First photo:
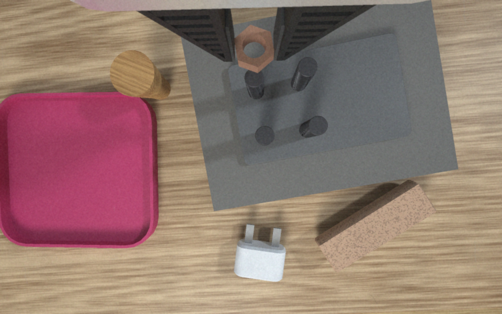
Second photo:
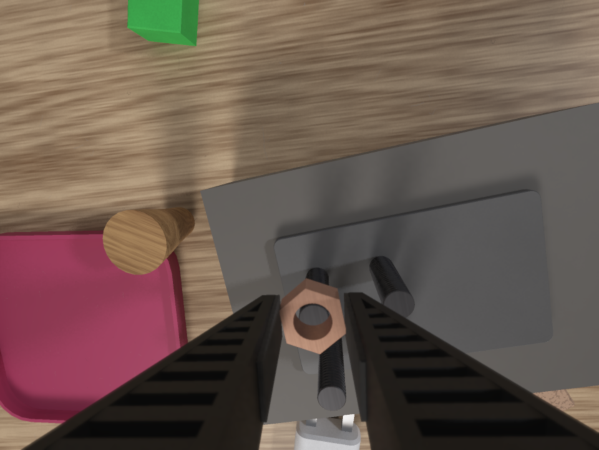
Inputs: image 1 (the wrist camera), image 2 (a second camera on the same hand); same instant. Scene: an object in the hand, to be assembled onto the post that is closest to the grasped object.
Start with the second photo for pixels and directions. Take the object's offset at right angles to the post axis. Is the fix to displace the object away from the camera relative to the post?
Yes
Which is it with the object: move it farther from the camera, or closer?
Move it farther from the camera, 8.4 mm.
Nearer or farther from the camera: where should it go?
farther
